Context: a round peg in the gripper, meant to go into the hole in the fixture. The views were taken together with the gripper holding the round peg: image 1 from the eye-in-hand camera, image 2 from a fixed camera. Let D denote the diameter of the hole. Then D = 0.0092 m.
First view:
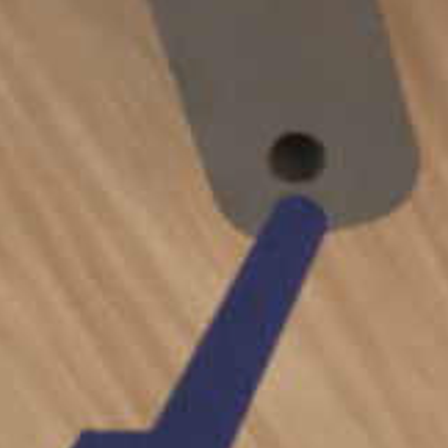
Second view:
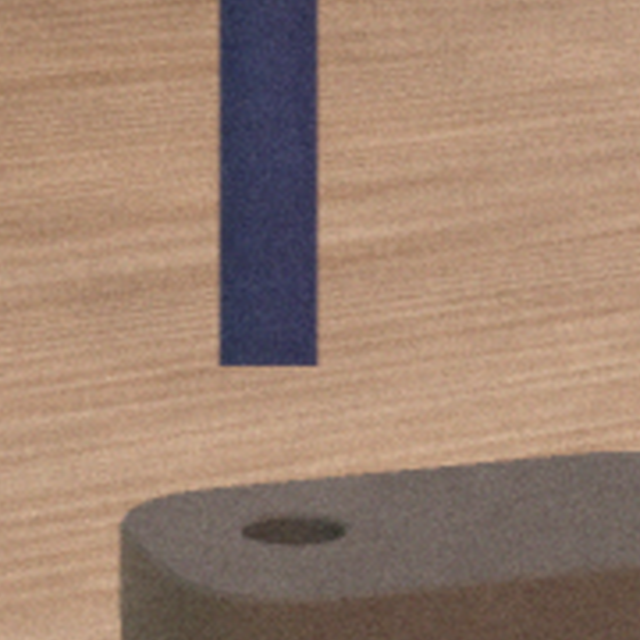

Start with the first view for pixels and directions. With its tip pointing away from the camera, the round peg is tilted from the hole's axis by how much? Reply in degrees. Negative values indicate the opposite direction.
1
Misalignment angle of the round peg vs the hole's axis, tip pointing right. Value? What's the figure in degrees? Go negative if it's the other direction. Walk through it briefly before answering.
Tip at (299, 220)
30 mm back along its center line: (239, 340)
If it were straight, that would be at (304, 350)
The difference has a component of 64.2 px left
At about 8.2 px/mm, that's 64.2 / 8.2 = 7.8 mm
Its rear end leans asin(7.8 / 30) = 15° that way, so its tip points right
Answer: 15
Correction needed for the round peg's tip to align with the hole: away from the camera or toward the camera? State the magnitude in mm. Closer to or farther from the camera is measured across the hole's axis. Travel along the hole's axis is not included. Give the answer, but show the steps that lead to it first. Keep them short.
The first view: tip at (299, 220), hole at (296, 159)
The second view: tip at (268, 366), hole at (293, 528)
Let g be the gap along the axis, d the offset away from the first view's camera, and s the offset to the right in the first view
s ≈ 0.1 mm
In the first view it looks 8.9 mm out along the axis: 0.46 g + 0.89 d = 8.9
In the second view it looks 14.1 mm out along the axis: 0.96 g - 0.03 d - 0.29 s = 14.1
Solving: g = 14.8 mm, d = 2.4 mm
Answer: Toward, 2.4 mm
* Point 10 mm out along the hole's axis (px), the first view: (297, 190)
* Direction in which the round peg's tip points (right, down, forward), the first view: [0.31, -0.27, 0.91]
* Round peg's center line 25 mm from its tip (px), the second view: (268, 77)
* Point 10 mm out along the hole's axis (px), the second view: (293, 418)
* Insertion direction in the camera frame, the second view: [0.01, 0.95, 0.30]
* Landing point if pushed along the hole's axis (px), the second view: (268, 529)
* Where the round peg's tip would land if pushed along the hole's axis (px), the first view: (297, 172)
